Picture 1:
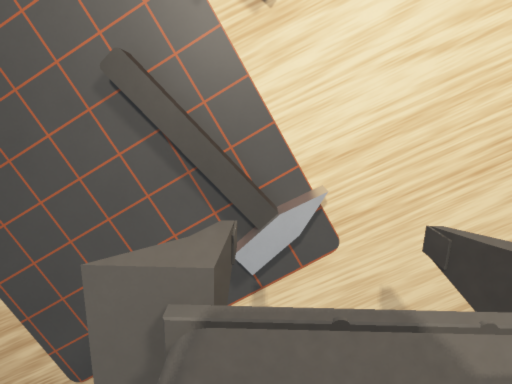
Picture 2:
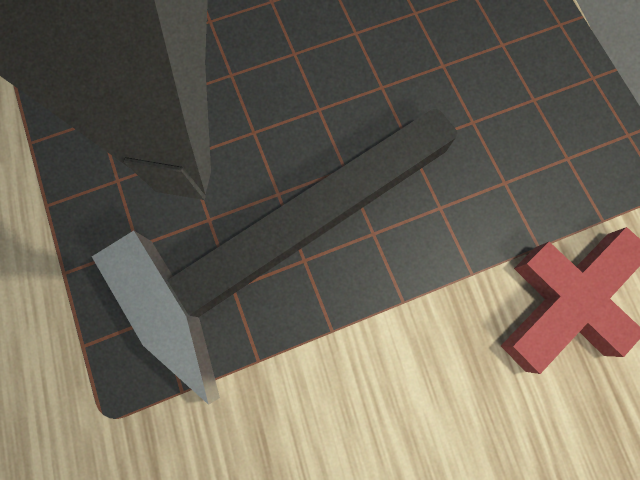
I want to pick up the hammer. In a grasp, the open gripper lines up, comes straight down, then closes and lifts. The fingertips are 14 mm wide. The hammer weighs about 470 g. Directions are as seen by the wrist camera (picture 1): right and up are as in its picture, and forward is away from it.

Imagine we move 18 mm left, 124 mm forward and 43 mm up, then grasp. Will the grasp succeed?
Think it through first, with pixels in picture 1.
Open fingertips: [225, 165] and [328, 168]
Their height above the table: 15 mm
Way in: a finger hits the hammer at [223, 159].
Answer: No
